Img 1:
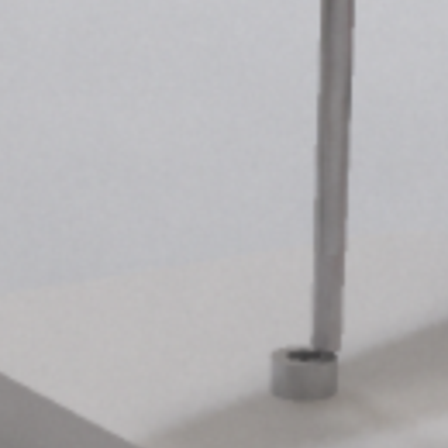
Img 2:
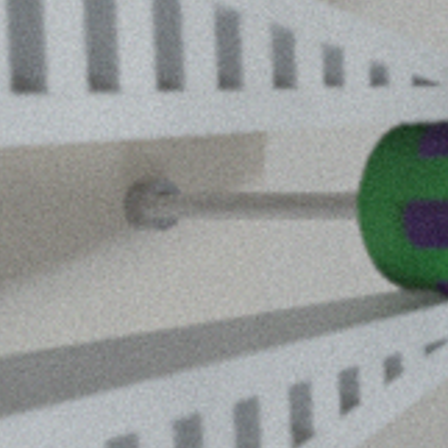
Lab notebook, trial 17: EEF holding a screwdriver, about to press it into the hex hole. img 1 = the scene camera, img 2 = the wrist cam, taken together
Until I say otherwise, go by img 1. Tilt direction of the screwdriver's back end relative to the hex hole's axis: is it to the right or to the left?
Right

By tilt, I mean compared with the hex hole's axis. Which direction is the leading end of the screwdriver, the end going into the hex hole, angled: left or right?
left

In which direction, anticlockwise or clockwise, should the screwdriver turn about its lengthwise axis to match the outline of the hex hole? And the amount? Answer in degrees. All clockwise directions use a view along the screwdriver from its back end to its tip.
Unclear from this view: probably between 17° clockwise and 11° anticlockwise. A closer look or another angle would help.

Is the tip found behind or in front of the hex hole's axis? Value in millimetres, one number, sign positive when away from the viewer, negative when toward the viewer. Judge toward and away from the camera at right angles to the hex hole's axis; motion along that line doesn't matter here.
1.6
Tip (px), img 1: (326, 348)
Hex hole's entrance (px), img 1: (303, 355)
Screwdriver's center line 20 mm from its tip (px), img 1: (332, 150)
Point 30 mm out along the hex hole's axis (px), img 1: (303, 54)
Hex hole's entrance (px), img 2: (163, 204)
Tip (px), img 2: (148, 206)
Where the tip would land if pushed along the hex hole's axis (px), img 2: (147, 206)
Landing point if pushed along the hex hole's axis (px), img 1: (326, 350)
